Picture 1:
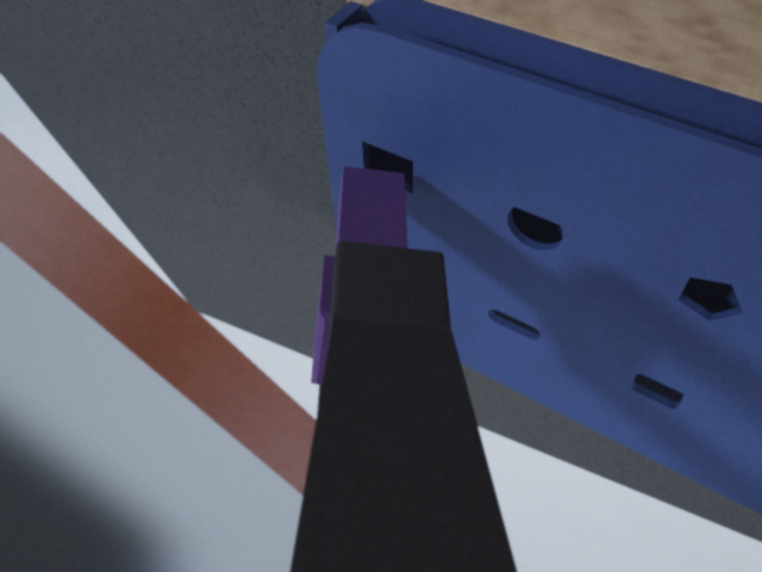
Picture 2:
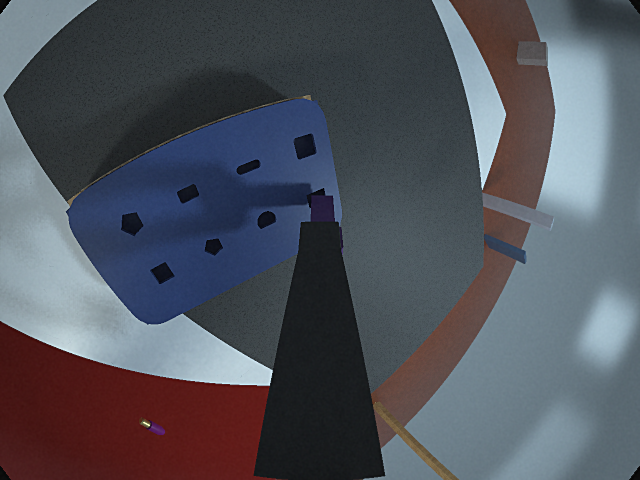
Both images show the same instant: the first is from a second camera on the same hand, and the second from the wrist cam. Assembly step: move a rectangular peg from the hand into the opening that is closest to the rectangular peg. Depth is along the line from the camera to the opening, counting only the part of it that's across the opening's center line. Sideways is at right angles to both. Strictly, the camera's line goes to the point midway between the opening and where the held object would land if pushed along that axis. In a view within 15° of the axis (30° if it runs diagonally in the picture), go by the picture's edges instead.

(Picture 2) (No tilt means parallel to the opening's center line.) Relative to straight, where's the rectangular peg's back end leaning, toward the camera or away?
It's leaning toward the camera.
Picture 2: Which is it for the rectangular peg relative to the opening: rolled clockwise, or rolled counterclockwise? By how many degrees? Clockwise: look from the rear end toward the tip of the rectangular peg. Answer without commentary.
8° clockwise
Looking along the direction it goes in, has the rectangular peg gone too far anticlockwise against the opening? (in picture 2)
No
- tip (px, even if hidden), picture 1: [371, 186]
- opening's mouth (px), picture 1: [387, 167]
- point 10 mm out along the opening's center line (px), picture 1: [363, 194]
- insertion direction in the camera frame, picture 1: [0.54, -0.68, 0.49]
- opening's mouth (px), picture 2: [316, 198]
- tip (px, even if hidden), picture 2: [322, 201]
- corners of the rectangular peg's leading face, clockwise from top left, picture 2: [312, 195], [332, 195], [331, 206], [312, 206]
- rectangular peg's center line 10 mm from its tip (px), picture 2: [322, 210]
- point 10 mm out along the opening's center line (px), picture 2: [324, 202]
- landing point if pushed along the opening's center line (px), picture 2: [316, 198]
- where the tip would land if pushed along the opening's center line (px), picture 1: [387, 167]
